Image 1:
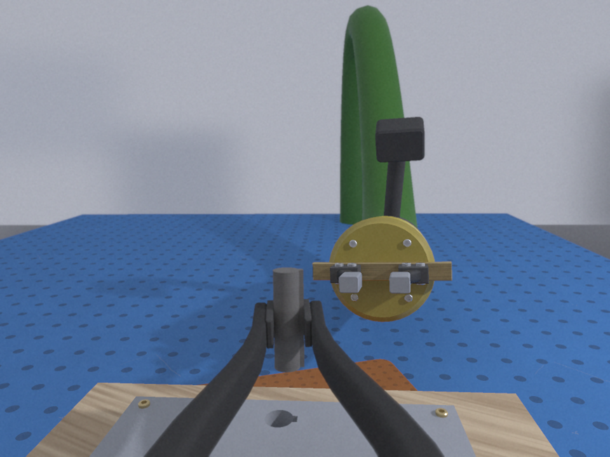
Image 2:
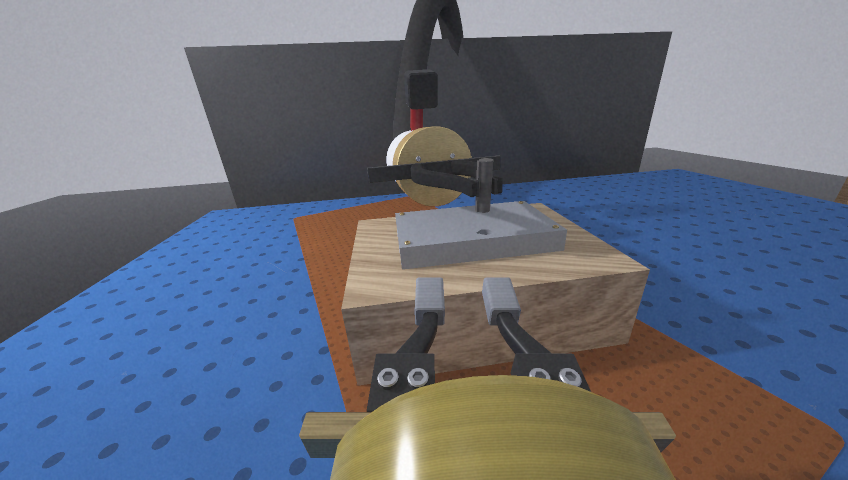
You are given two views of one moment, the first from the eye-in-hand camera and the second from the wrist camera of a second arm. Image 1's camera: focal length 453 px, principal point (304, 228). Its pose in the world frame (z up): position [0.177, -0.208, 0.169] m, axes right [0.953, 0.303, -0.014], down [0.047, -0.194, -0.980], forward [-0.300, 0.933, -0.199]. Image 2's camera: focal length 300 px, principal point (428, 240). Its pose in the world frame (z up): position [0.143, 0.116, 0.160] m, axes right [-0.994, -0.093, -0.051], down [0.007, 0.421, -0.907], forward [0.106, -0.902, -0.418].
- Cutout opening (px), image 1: (278, 418)
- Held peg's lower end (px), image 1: (287, 366)
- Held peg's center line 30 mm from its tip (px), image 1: (285, 279)
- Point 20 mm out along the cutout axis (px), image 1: (277, 364)
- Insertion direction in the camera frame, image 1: [0.01, 0.98, 0.20]
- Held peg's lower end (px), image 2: (483, 210)
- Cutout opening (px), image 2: (485, 231)
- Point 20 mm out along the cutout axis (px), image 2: (486, 204)
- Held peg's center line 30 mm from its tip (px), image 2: (485, 165)
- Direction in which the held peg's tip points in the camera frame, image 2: [0.04, 0.87, 0.49]
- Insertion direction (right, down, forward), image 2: [0.05, 0.91, 0.42]
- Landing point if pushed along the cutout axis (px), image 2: (482, 234)
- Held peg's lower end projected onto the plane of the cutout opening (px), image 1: (288, 413)

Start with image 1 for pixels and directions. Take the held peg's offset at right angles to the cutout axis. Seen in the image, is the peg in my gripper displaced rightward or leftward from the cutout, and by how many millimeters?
Rightward, 3.3 mm

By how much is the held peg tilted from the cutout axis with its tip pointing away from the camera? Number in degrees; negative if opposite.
-5

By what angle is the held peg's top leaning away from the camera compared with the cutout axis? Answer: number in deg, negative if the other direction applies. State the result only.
+5

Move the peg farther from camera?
No

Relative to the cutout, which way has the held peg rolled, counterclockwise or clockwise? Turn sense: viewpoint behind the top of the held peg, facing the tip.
Counterclockwise

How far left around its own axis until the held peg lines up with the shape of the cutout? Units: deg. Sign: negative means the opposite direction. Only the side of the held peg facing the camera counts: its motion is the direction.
+13

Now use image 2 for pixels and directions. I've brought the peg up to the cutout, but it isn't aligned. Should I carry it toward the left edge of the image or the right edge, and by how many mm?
The right edge, 1.8 mm

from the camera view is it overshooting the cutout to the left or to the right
to the left
